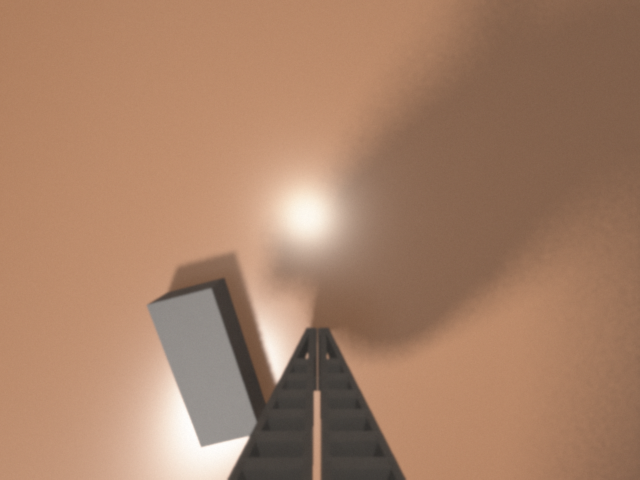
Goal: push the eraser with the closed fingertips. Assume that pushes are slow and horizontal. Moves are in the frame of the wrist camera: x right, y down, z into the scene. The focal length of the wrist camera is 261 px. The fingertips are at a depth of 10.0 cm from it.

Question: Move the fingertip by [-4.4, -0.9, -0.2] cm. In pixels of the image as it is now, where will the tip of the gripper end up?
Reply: [200, 311]

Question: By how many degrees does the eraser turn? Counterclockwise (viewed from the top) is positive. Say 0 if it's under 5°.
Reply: 34

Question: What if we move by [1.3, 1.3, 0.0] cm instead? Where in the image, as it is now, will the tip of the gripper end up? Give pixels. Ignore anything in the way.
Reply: [352, 368]
